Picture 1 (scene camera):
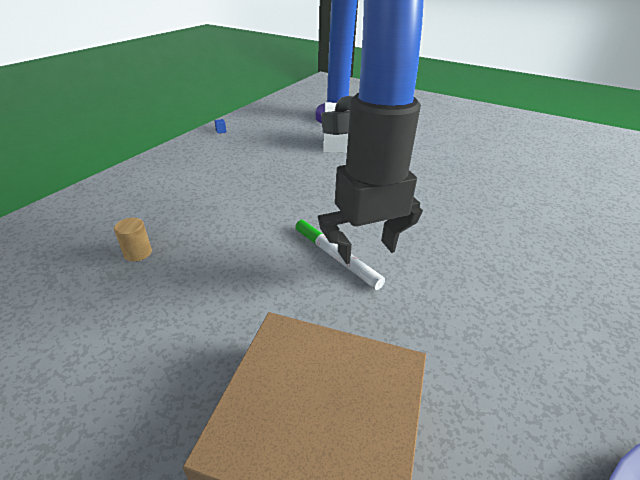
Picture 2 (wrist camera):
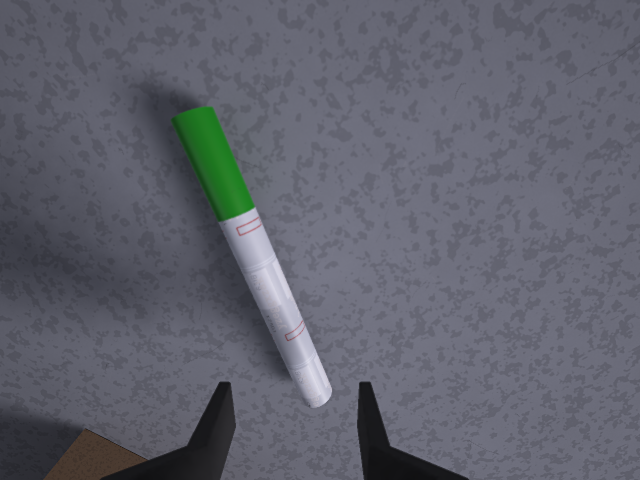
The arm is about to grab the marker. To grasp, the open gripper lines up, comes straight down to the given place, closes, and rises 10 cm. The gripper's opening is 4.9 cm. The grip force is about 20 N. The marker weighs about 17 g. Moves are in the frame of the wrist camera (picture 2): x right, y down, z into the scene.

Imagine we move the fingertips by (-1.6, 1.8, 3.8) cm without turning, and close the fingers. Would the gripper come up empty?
Yes.

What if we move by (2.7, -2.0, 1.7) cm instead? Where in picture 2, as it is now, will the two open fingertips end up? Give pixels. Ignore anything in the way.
(305, 341) and (414, 341)

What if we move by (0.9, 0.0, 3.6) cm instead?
(270, 366) and (365, 366)

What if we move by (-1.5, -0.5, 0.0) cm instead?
(195, 392) and (319, 392)

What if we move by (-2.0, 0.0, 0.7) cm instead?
(191, 395) and (308, 395)
